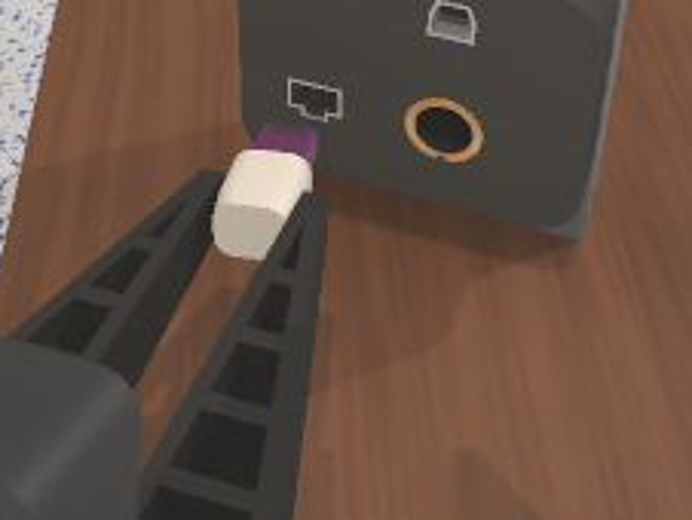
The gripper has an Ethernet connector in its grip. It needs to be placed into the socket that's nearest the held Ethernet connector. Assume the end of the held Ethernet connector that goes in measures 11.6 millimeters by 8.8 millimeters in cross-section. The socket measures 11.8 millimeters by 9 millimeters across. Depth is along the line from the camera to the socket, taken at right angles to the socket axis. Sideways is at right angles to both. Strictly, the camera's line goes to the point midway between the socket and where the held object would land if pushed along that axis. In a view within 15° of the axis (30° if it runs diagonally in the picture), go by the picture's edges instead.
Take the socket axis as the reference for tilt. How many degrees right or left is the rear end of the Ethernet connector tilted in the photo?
3.7° right.

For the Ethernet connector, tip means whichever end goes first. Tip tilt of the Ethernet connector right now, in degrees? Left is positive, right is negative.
+3.7°

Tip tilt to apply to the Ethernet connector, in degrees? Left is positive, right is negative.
-3.7°

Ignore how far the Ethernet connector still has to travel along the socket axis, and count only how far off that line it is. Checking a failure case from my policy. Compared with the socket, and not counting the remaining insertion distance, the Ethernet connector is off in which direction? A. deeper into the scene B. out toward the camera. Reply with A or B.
B

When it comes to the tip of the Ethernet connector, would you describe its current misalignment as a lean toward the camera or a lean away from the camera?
Away

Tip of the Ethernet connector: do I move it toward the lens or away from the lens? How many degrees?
Toward the lens, 10.8°
